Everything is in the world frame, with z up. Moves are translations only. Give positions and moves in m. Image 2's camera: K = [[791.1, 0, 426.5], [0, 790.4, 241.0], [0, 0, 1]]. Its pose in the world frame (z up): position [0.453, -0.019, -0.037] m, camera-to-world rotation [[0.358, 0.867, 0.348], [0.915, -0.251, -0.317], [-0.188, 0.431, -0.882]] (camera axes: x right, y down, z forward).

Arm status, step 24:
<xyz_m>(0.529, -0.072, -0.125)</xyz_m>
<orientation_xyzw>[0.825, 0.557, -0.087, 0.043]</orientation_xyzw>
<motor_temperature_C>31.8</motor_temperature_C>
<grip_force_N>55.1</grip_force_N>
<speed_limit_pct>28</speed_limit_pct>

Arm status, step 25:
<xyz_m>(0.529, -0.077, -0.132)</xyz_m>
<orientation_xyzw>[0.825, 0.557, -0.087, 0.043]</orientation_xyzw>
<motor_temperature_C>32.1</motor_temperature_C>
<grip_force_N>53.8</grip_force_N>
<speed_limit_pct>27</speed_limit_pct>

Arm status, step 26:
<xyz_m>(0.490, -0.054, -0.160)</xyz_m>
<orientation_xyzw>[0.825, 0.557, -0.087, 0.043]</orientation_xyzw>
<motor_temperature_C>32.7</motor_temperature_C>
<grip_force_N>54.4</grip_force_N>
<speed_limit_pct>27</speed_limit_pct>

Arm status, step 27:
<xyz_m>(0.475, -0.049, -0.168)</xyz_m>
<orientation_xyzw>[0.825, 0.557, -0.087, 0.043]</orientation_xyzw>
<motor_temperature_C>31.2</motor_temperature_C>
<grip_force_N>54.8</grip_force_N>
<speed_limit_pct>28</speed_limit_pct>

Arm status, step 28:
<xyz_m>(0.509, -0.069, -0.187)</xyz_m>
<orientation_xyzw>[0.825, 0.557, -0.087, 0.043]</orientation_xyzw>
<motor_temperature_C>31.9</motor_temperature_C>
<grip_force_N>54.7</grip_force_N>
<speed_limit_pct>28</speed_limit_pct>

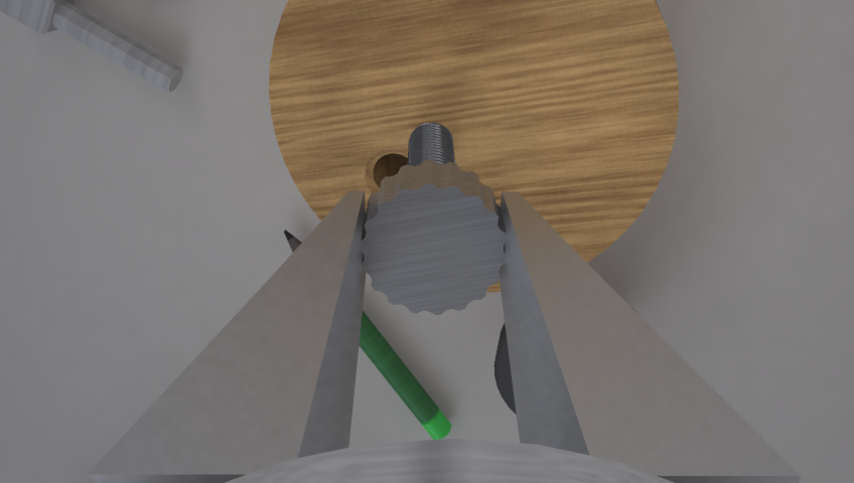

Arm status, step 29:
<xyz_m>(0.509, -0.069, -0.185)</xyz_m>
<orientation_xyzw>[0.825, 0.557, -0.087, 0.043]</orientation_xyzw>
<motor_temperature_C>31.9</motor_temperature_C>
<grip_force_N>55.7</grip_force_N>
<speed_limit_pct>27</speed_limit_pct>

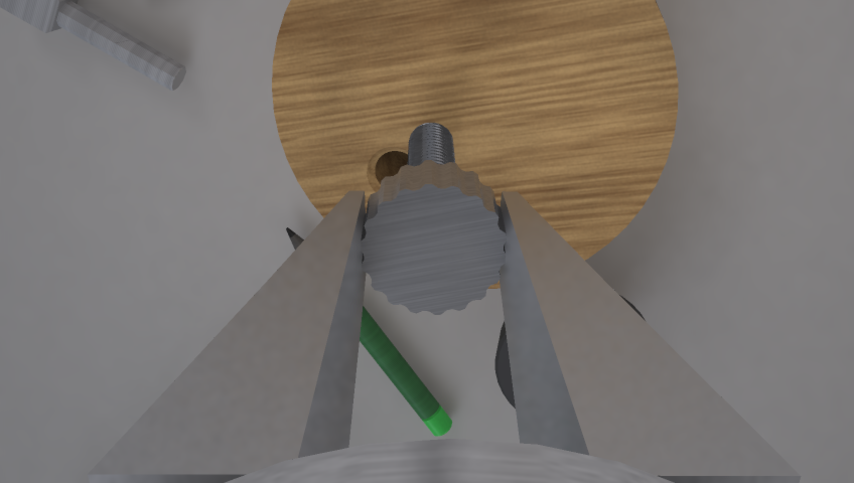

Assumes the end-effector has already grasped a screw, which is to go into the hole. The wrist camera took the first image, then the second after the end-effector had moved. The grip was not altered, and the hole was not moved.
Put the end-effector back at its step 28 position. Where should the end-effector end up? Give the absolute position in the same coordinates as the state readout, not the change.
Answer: (0.509, -0.069, -0.187)
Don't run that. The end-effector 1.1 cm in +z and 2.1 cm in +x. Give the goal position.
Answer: (0.530, -0.069, -0.174)
